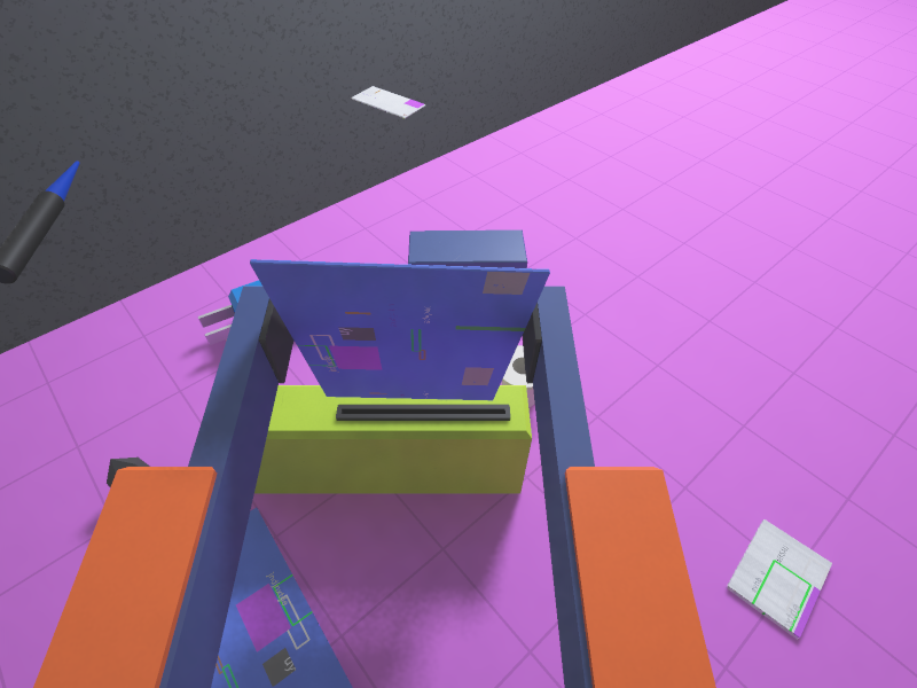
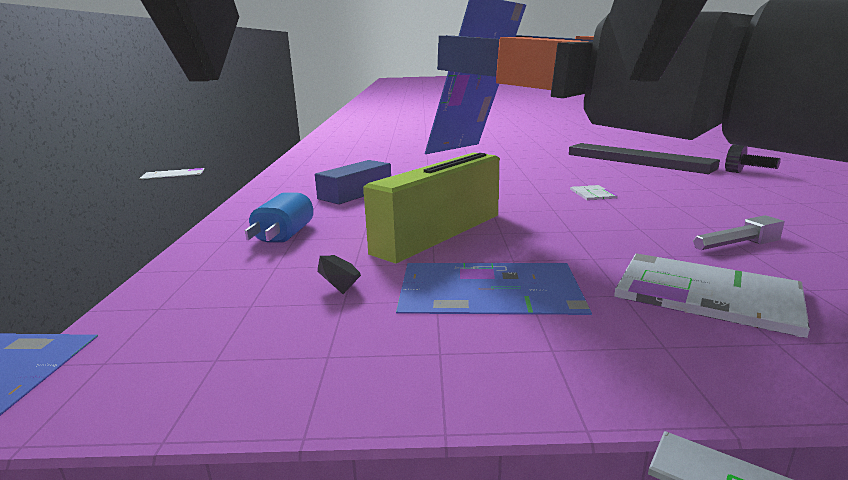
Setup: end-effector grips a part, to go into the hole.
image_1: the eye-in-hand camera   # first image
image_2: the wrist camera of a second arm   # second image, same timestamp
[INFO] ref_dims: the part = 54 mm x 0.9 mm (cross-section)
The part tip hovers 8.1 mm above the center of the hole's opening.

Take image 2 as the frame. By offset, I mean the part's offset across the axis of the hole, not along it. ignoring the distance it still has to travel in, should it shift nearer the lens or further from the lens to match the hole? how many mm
further from the lens, 3.2 mm
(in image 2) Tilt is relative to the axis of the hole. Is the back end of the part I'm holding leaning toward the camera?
Yes.
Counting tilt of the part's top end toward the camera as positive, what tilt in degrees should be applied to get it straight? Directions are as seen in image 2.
-10°
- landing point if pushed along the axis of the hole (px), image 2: (453, 162)
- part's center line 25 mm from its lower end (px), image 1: (408, 373)
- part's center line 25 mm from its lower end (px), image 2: (465, 110)
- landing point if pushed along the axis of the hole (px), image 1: (411, 411)
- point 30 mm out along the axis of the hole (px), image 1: (419, 353)
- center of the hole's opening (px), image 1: (423, 411)
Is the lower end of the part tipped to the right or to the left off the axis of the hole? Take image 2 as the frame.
left
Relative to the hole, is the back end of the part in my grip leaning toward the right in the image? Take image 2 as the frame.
Yes
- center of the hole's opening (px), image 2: (456, 160)
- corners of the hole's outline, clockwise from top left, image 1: (342, 408), (504, 408), (504, 413), (341, 413)
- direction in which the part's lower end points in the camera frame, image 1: [-0.05, 0.37, 0.93]
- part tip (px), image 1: (410, 397)
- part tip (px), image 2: (453, 149)
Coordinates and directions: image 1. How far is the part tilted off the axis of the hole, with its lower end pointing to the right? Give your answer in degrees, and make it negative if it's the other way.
-1
